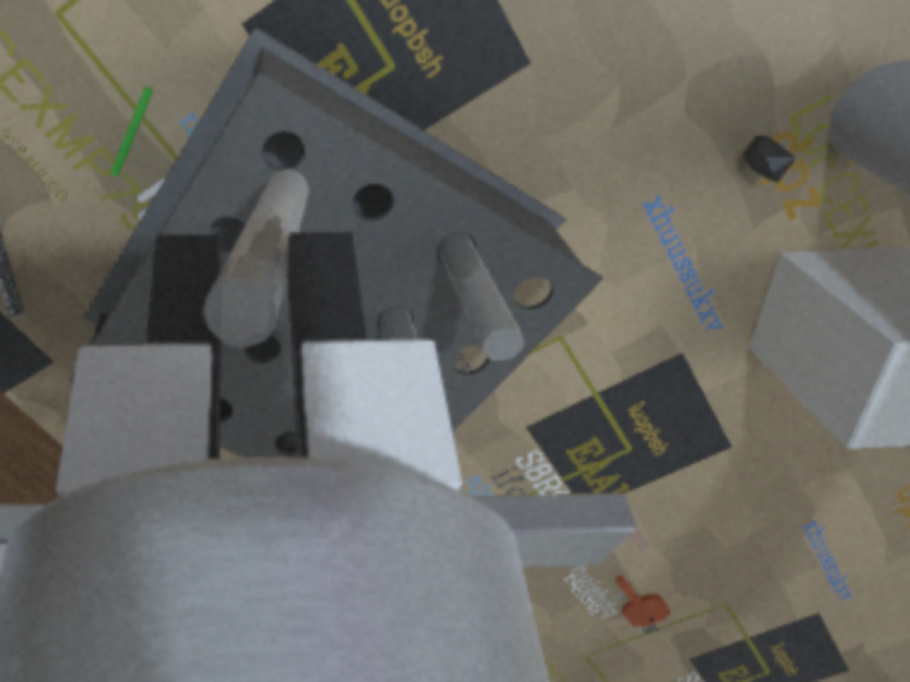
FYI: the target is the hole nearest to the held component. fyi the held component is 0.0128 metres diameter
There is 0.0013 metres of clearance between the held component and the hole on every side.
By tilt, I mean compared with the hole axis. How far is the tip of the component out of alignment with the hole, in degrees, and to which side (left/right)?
6 degrees, right

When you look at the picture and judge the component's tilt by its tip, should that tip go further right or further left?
The tip should go further left.

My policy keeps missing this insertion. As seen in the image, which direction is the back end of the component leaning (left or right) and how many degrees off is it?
Left, 6 degrees

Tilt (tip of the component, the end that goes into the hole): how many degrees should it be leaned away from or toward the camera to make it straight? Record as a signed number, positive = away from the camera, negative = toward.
-14°

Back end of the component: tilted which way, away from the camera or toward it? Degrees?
Toward the camera, 14°
